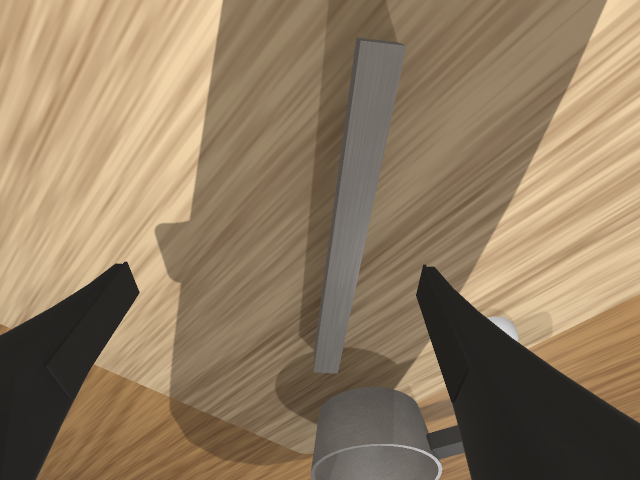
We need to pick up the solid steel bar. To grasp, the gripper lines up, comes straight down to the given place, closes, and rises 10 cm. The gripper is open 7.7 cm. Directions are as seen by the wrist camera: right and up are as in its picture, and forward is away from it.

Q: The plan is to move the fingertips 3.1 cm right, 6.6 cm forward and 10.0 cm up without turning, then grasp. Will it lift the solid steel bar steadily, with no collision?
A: No

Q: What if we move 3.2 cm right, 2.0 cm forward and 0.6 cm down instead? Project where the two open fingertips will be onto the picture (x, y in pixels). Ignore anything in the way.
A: (263, 287) and (496, 290)

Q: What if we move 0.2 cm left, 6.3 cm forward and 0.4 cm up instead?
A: (206, 253) and (374, 255)

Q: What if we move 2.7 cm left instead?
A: (33, 277) and (318, 280)

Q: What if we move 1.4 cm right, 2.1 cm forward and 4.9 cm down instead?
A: (211, 417) and (441, 419)

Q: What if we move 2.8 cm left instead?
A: (31, 277) and (316, 280)

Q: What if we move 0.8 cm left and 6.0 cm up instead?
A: (105, 54) and (391, 57)

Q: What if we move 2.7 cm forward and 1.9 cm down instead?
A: (176, 324) and (396, 326)

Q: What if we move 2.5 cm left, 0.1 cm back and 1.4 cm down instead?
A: (37, 329) and (325, 332)
